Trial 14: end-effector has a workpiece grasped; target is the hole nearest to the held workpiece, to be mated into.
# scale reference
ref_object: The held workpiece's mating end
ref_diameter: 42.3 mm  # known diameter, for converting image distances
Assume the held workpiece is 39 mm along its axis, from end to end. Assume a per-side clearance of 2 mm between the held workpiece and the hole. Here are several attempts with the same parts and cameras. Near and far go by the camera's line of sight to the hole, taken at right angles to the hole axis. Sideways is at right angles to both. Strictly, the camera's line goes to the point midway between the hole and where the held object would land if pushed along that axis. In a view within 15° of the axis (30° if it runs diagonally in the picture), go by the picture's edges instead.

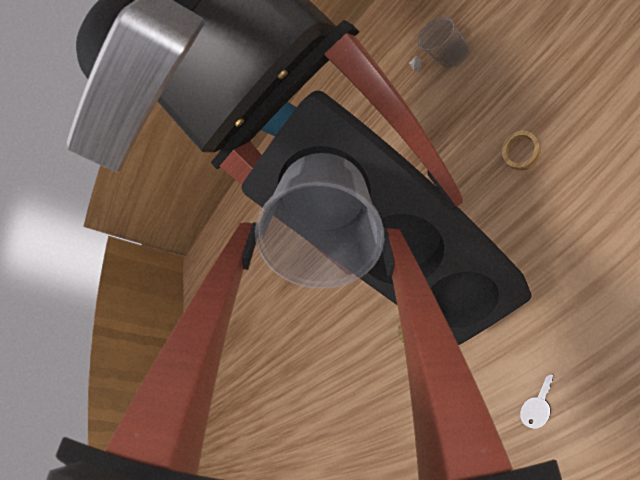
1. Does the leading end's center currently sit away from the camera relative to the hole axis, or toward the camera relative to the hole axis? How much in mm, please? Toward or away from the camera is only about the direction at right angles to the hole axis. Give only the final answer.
0.0 mm

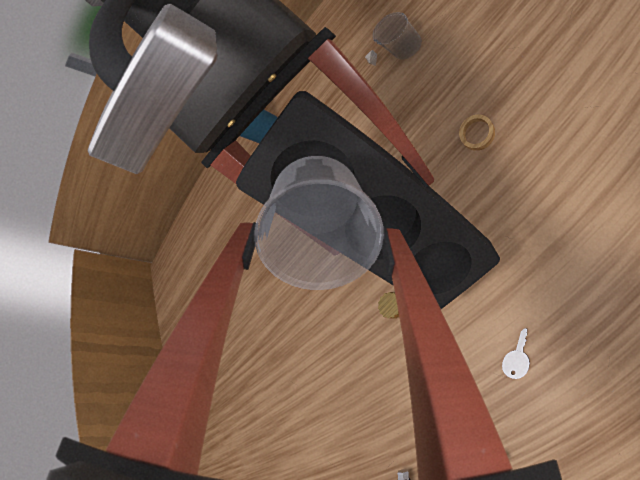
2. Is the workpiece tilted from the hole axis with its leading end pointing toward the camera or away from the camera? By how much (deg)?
4.1° away
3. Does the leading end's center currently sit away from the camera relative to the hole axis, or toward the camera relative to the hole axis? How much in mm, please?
2.3 mm toward

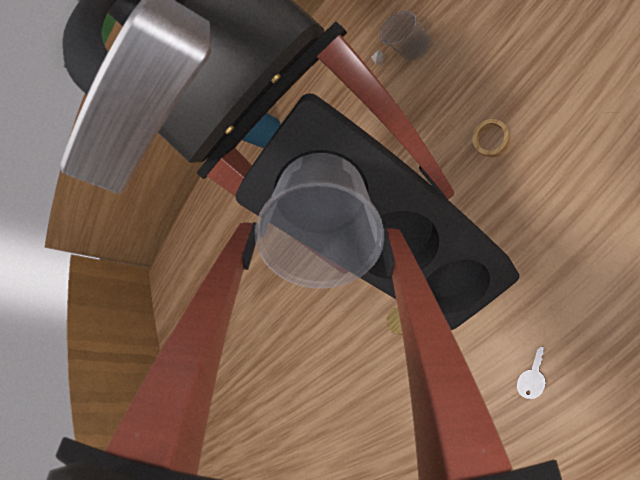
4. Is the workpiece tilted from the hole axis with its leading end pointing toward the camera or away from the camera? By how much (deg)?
0.2° away
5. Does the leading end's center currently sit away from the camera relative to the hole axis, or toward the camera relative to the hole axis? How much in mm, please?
1.1 mm toward

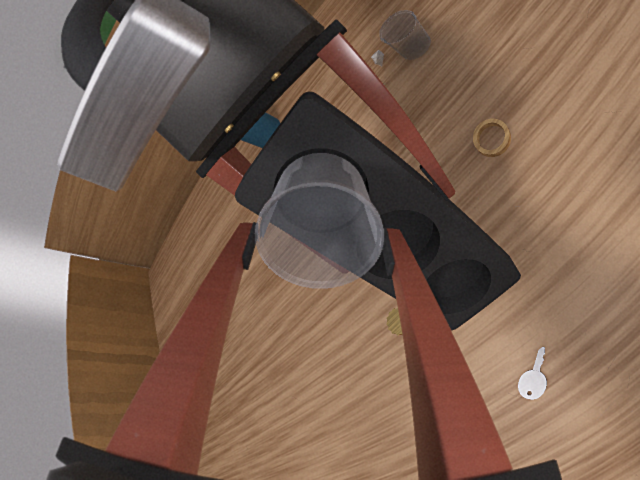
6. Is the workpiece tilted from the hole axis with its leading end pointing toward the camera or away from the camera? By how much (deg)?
0.0°
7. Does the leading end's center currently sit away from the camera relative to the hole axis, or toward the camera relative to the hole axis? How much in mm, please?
0.0 mm

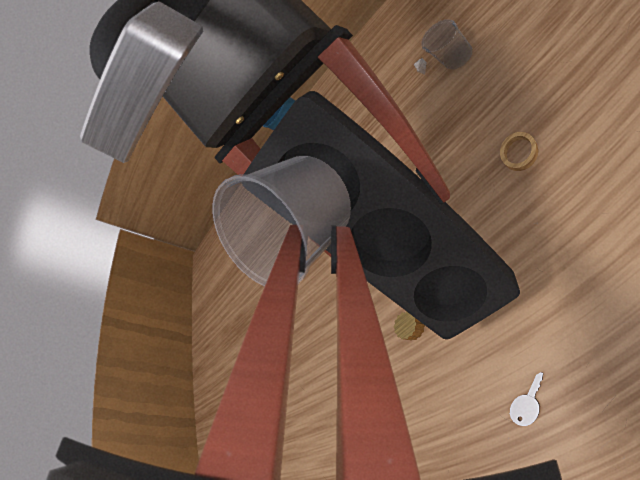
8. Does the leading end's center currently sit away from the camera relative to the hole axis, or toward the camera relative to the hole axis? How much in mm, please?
2.7 mm toward

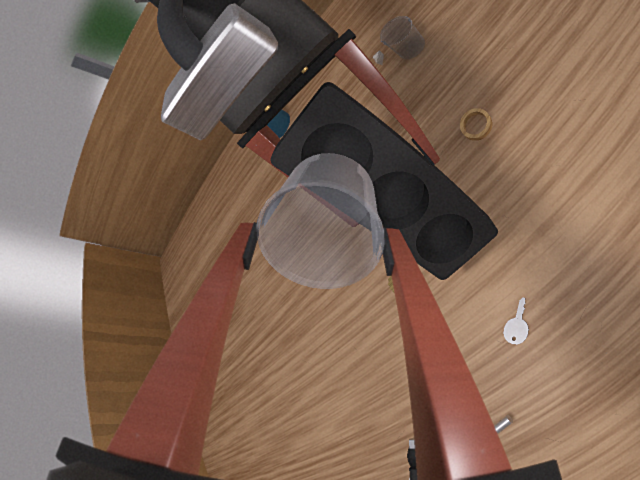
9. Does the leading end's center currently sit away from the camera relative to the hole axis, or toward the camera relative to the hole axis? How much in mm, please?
4.7 mm toward
